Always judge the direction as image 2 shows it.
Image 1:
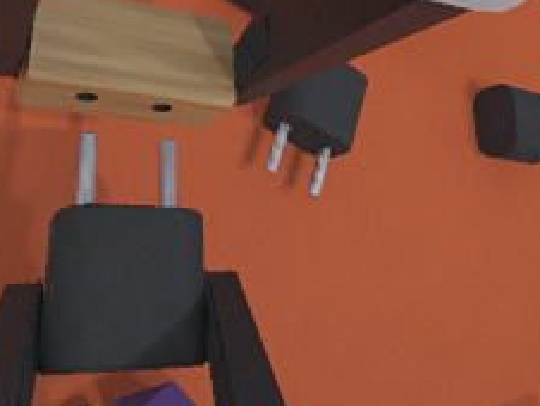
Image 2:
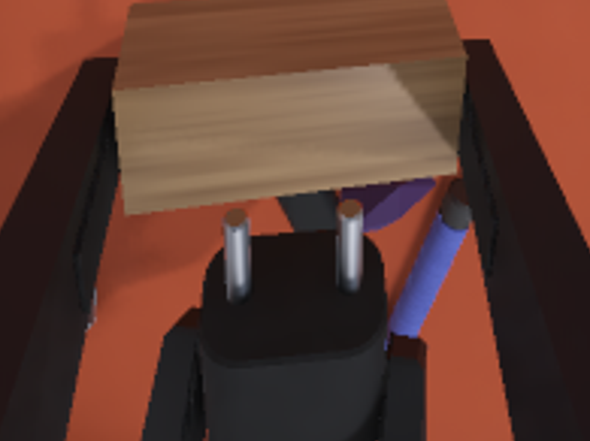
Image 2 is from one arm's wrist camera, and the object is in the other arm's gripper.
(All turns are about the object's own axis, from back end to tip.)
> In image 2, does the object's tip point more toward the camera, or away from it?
Toward
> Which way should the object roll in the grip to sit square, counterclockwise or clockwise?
Clockwise
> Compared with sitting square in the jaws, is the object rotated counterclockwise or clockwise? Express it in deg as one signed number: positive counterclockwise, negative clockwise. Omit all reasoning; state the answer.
+14
